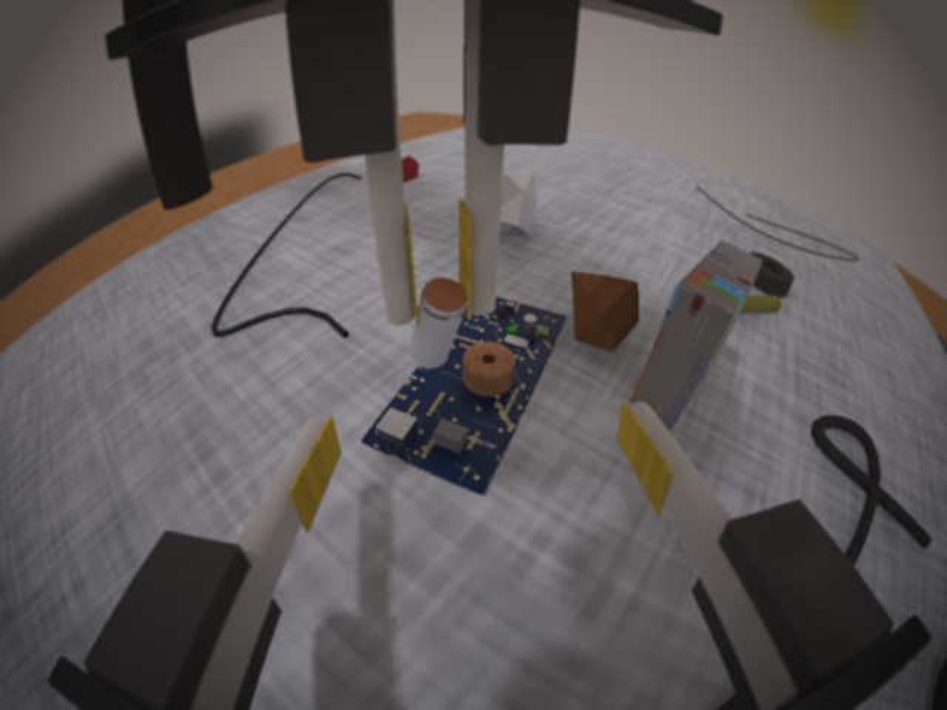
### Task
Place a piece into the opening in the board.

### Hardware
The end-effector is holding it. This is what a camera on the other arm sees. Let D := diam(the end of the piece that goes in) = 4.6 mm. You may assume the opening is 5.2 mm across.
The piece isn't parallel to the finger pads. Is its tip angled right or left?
Left
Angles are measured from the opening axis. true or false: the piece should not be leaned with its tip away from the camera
true
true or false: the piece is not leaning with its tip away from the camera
false
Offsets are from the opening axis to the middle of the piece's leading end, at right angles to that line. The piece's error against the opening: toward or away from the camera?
Toward
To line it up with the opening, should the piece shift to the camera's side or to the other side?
the other side
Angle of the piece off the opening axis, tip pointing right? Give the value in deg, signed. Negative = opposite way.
-13
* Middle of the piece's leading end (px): [424, 365]
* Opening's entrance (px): [489, 358]
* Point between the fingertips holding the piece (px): [440, 309]
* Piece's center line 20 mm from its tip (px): [434, 330]
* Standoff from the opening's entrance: 9.0 mm
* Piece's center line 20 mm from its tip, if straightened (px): [419, 316]
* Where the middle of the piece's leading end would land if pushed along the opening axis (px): [426, 383]
